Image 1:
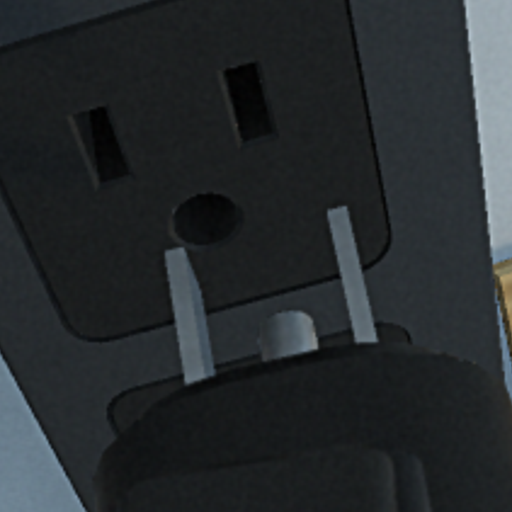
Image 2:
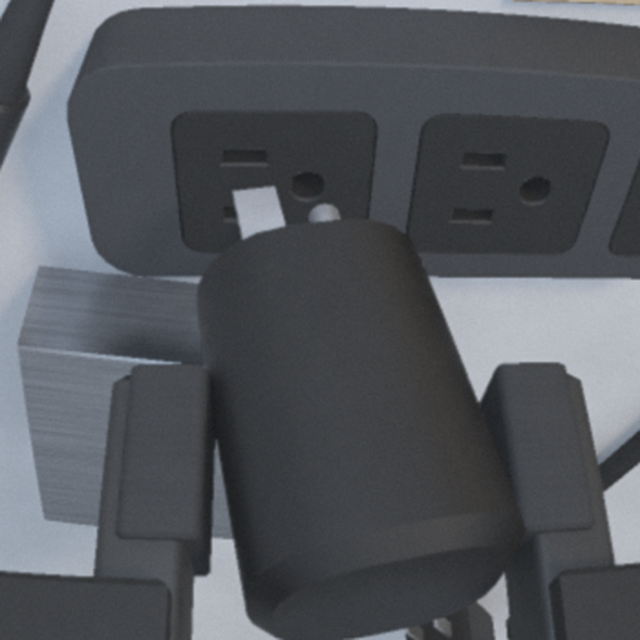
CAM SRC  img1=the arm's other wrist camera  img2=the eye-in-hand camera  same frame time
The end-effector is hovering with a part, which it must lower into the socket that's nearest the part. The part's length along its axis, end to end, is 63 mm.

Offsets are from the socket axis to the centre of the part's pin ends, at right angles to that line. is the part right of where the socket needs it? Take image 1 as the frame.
yes
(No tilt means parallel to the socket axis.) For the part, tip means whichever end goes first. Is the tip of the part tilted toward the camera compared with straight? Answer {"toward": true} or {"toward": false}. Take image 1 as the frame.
{"toward": true}
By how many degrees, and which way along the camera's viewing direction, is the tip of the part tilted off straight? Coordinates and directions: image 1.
10° toward the camera
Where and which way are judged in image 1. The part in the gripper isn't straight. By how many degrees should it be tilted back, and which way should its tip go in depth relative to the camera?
10°, tip away from the camera
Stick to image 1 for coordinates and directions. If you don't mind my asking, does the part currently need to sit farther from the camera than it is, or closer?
closer
